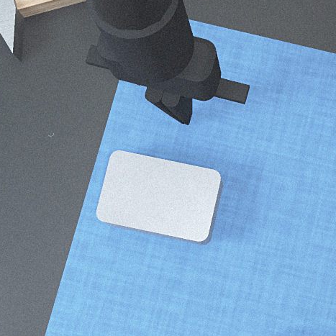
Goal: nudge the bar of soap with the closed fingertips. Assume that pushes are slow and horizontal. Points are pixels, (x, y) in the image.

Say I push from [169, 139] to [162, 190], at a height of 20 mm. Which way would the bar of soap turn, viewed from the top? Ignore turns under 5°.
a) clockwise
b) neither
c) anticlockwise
b
